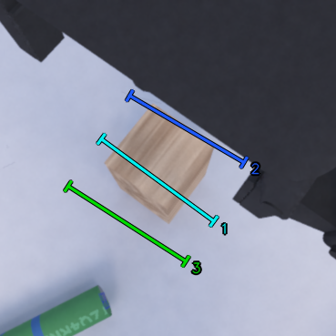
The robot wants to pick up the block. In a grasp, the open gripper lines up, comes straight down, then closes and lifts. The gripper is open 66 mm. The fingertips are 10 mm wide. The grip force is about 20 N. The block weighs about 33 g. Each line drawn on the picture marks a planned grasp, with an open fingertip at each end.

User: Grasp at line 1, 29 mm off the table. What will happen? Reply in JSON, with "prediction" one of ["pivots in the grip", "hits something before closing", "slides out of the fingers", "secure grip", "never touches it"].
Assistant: {"prediction": "secure grip"}
